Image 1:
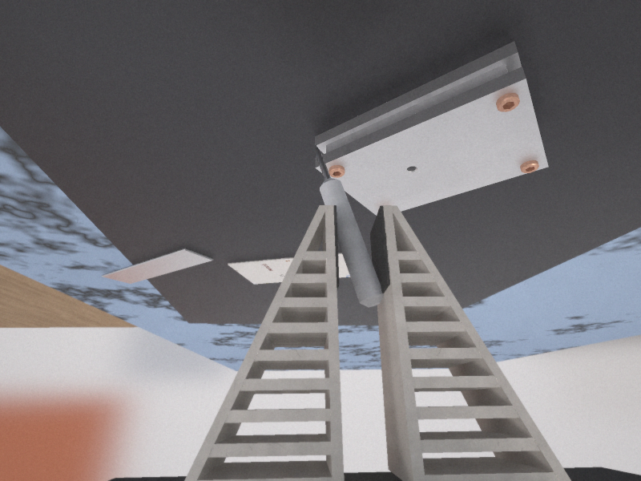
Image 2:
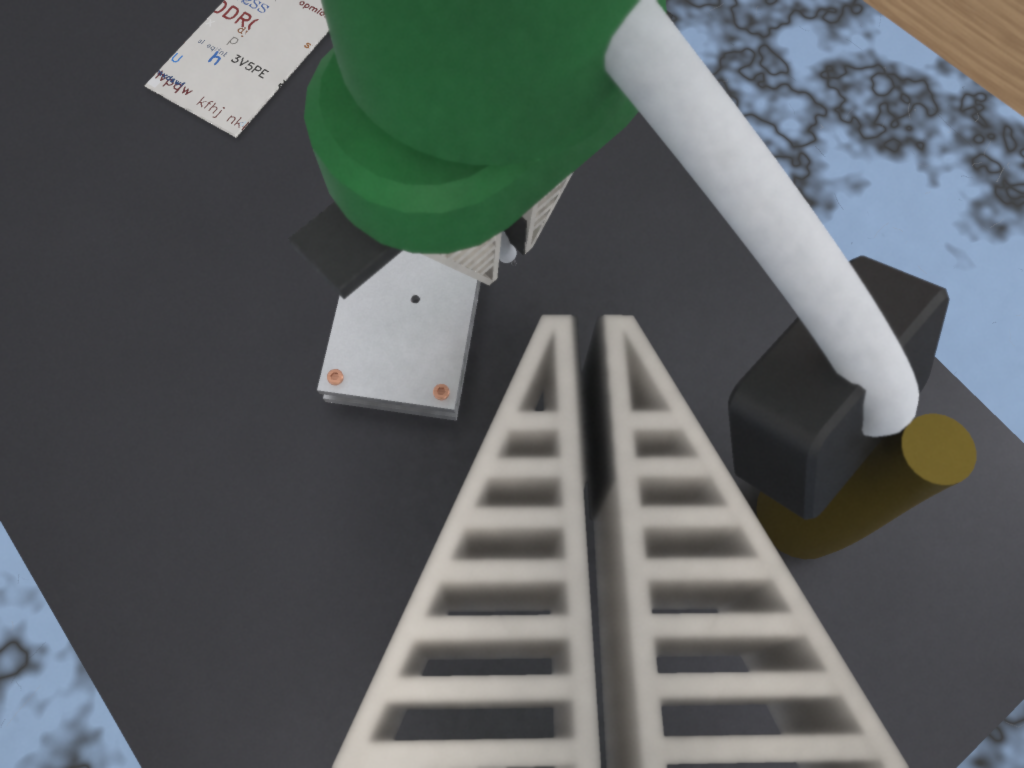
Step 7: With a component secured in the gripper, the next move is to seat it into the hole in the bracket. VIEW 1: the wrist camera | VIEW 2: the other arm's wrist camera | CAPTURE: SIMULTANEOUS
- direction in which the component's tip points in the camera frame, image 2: [0.21, 0.13, 0.97]
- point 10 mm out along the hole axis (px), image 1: (414, 193)
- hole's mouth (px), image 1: (411, 169)
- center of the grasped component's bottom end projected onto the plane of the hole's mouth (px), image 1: (315, 137)
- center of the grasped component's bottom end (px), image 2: (515, 265)
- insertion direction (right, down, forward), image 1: [-0.01, -0.92, 0.39]
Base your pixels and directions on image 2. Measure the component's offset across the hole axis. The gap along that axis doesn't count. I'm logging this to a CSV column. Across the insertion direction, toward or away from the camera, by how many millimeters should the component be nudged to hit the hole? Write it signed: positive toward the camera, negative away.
8
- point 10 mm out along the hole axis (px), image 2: (412, 286)
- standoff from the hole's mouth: 3 mm
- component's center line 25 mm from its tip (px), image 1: (341, 215)
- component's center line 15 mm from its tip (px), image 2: (507, 253)
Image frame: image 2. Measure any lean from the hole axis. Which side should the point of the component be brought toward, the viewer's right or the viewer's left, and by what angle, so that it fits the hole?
The viewer's left, 13.5°
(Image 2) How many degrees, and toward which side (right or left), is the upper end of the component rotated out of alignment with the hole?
13.5° to the left
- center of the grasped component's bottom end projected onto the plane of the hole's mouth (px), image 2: (515, 269)
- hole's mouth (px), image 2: (415, 298)
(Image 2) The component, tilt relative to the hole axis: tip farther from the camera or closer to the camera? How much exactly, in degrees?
9.7 degrees farther
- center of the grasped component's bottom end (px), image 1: (315, 145)
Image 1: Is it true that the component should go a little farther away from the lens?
Yes
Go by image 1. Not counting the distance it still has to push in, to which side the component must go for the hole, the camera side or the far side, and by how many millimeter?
To the far side, 24 mm.
